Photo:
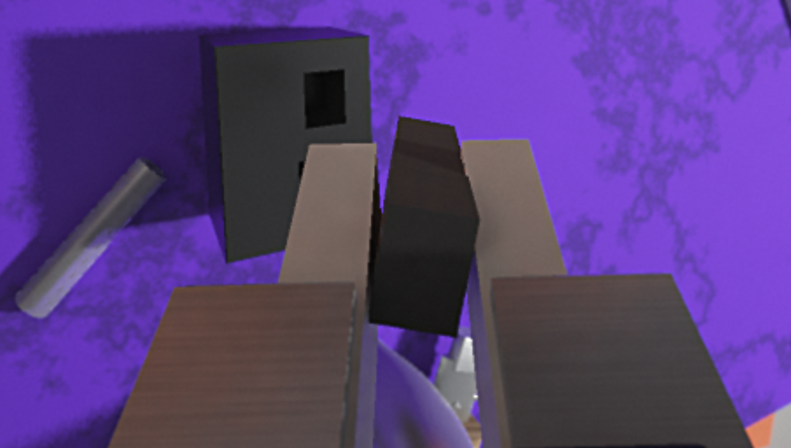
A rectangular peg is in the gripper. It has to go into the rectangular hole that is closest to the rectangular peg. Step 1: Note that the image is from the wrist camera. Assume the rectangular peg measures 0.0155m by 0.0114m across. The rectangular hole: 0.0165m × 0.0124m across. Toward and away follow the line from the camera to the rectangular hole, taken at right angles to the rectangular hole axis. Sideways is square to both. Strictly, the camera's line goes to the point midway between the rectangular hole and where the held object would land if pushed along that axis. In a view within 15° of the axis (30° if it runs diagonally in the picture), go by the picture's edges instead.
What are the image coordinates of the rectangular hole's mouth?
(325, 98)

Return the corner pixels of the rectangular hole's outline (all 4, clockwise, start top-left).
(303, 72), (344, 68), (346, 123), (305, 129)

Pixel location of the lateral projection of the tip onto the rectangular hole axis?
(414, 152)

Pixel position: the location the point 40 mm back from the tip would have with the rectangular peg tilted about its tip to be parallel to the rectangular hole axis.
(544, 233)

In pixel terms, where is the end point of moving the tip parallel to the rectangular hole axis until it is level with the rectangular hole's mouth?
(329, 102)

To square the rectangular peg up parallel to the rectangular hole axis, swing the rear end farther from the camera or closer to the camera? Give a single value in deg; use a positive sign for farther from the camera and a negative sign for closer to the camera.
+21.5

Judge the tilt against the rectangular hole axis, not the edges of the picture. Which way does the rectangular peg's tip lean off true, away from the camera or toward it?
Away

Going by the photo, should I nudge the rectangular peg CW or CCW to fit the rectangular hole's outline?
Nudge it 11.9° CCW.

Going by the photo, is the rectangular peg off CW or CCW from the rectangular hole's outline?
It's off 11.9° CW.

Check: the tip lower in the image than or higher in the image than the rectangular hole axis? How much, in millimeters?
Lower, 0.3 mm

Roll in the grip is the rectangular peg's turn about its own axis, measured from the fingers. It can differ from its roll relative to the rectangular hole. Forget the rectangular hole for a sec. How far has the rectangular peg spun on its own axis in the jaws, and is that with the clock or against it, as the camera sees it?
11.9 degrees with the clock

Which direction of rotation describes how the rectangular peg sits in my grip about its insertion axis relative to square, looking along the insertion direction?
Clockwise

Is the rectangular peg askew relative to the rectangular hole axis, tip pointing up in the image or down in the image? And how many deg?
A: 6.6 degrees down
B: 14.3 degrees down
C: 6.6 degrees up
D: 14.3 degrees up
D

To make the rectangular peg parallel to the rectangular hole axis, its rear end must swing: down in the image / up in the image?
Up

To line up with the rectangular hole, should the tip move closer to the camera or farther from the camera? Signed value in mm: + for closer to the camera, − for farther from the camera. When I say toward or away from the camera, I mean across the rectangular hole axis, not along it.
+1.6
